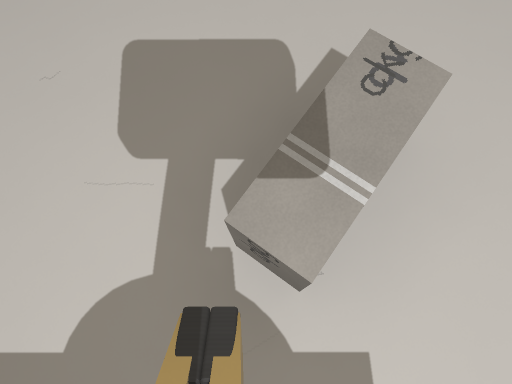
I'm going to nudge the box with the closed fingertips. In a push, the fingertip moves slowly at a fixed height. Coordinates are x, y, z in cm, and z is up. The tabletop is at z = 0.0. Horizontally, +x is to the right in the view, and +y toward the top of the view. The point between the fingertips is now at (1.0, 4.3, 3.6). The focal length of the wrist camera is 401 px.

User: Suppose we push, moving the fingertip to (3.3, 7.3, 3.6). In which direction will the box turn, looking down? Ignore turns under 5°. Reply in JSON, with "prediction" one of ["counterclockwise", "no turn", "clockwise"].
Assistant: {"prediction": "no turn"}
